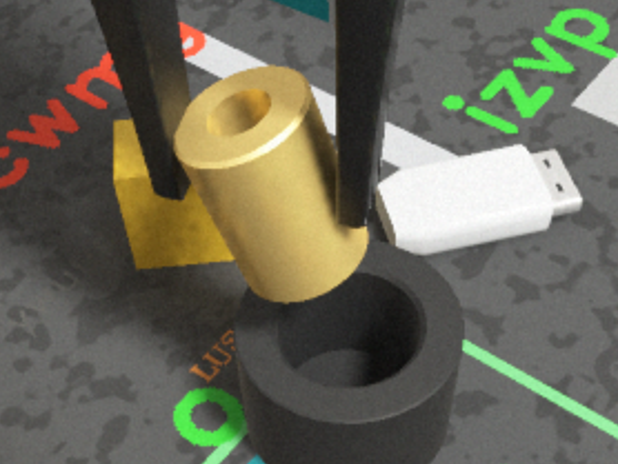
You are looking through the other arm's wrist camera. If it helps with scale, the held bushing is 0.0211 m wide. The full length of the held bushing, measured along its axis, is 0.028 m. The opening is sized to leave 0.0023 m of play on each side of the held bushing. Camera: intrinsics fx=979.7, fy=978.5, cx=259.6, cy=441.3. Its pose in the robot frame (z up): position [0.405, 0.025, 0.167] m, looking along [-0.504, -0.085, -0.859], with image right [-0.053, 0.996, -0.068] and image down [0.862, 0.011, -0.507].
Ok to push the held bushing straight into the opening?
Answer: Not yet. Swing the held bushing's top 18° right and 5° to the near side, pivoting on its leading end. Move the held bushing 7.0 mm right and 1.8 mm to the near side. Then slide it straight in.
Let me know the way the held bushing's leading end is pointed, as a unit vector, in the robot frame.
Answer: [0.07, 0.30, -0.95]
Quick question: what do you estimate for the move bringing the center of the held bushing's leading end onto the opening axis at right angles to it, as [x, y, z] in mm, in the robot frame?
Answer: [1.6, 7.1, 0.0]
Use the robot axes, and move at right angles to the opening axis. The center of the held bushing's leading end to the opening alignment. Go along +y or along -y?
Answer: +y
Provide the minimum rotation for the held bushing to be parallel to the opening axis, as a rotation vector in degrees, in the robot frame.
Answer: [-18, 4, 0]
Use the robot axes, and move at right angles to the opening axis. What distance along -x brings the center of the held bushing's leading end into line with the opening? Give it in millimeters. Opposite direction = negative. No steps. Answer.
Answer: -1.6
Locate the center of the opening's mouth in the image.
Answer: x=347, y=324
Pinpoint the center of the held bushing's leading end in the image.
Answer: x=305, y=252
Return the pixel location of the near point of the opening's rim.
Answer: x=349, y=384
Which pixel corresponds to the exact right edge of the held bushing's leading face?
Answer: x=367, y=236
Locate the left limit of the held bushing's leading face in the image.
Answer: x=245, y=268
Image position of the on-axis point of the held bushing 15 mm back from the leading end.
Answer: x=272, y=183
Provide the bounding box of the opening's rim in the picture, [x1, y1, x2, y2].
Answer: [275, 268, 421, 384]
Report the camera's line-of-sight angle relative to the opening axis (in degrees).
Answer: 37
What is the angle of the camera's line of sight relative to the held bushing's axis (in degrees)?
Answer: 49
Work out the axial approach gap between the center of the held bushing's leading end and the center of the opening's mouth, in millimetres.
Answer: 17.0
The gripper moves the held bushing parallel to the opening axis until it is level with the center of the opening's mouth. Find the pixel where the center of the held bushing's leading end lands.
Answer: x=307, y=317
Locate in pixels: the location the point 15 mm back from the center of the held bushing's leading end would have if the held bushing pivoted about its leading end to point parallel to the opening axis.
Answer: x=302, y=185
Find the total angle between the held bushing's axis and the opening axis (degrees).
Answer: 18
